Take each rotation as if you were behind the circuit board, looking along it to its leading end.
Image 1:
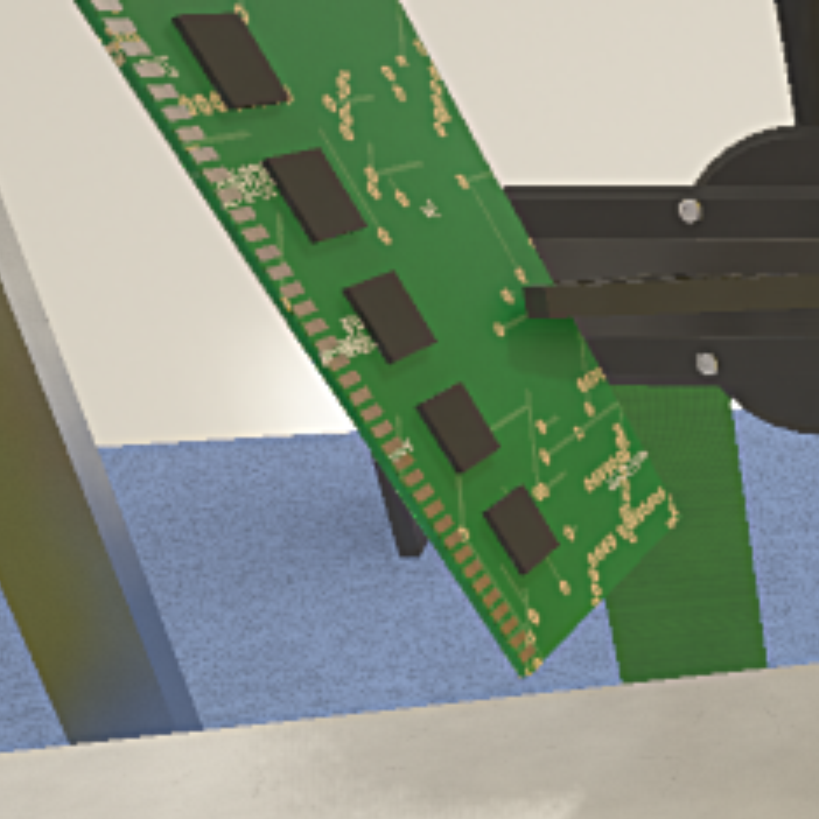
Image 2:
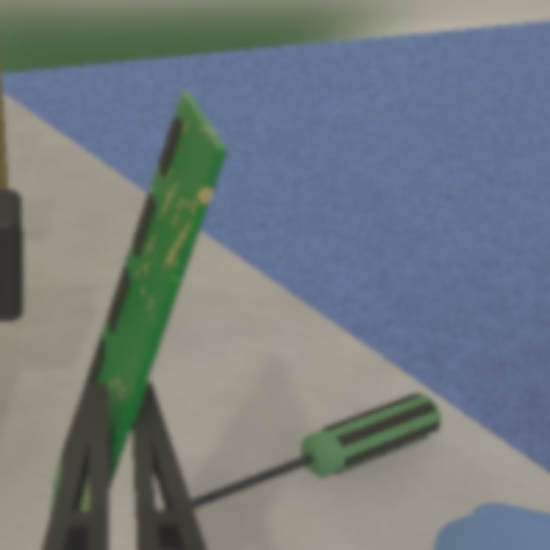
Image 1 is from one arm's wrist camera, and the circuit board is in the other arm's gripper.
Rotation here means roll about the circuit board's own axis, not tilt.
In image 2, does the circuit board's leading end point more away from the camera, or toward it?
away

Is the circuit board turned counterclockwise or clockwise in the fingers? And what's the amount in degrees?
clockwise, 19°

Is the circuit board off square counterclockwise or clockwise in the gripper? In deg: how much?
clockwise, 19°
